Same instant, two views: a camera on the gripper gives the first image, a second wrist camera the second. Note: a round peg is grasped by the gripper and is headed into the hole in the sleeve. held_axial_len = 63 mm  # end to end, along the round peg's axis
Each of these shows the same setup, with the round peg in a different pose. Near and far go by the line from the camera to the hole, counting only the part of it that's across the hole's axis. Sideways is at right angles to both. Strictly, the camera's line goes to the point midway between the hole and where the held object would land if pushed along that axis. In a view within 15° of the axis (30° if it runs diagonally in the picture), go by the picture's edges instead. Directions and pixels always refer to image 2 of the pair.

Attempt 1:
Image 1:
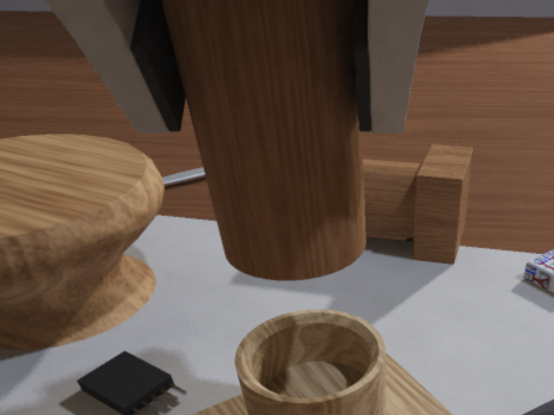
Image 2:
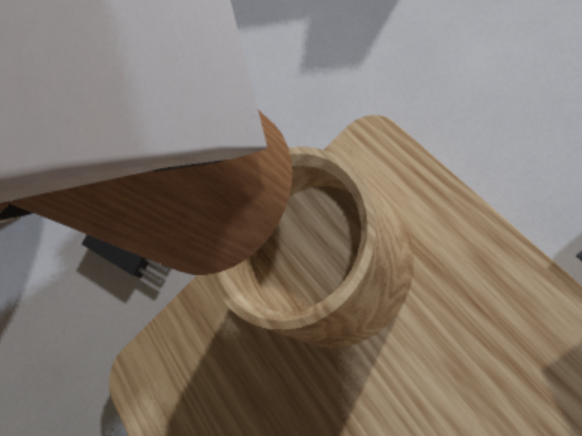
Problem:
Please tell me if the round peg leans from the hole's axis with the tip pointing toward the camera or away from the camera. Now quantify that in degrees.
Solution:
0 deg

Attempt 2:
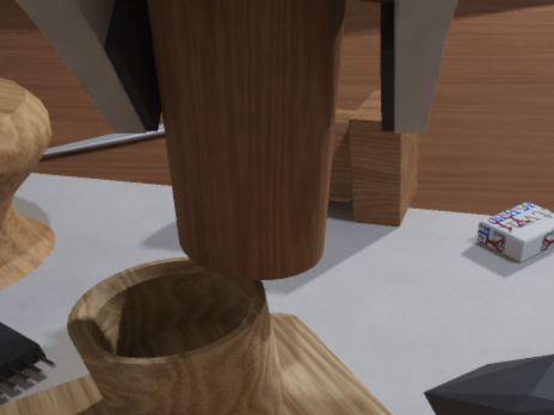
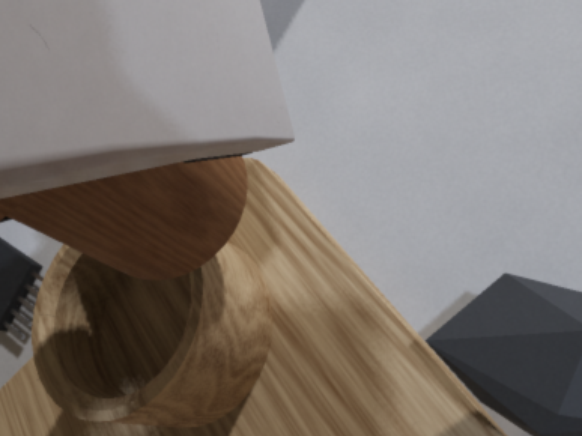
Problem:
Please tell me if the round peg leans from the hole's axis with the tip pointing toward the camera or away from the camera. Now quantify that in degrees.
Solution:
away, 9 deg

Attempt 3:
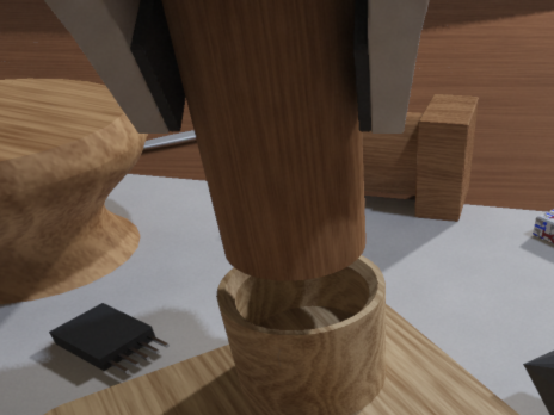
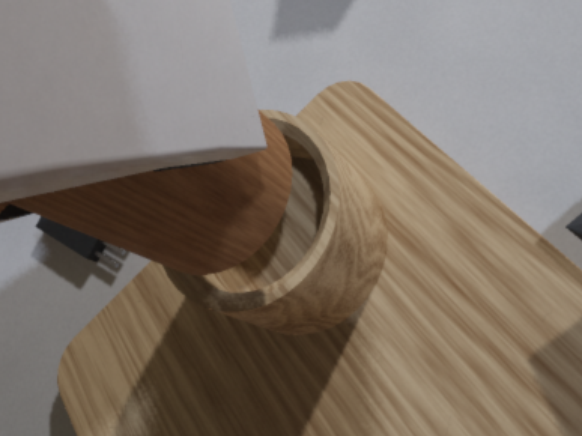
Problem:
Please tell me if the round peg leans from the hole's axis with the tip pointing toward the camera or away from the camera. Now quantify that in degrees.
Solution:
0 deg
